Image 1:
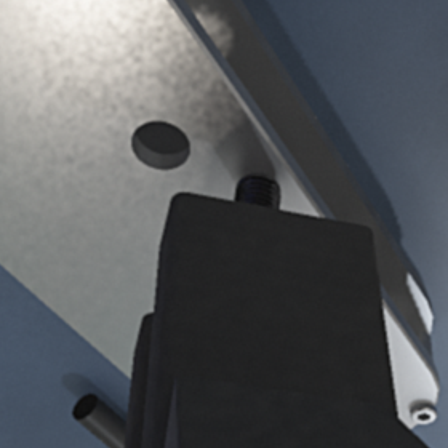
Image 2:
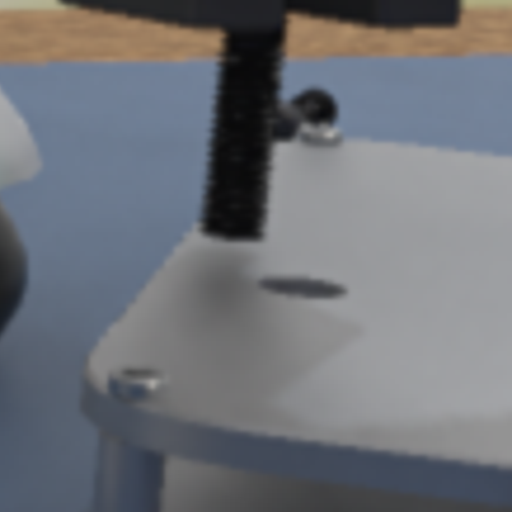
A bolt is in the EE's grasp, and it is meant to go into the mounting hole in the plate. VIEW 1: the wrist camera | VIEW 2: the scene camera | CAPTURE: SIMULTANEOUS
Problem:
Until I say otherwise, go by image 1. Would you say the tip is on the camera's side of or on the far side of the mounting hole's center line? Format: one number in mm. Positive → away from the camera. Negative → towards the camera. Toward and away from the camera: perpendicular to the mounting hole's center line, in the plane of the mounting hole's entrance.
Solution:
3.4

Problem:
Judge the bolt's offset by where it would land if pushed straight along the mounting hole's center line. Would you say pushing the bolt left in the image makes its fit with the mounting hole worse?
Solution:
No

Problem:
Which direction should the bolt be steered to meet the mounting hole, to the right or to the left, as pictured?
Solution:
It should be steered to the left.
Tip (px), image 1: [258, 190]
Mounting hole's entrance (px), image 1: [160, 146]
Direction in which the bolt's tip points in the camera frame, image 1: [0.09, -0.76, 0.64]
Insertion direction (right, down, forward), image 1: [0.07, -0.77, 0.64]
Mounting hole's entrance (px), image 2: [302, 287]
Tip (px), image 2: [231, 234]
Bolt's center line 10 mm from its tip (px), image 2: [244, 119]
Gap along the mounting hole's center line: 1.3 mm
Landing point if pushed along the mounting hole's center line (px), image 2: [230, 249]
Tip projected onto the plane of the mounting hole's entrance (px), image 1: [259, 183]
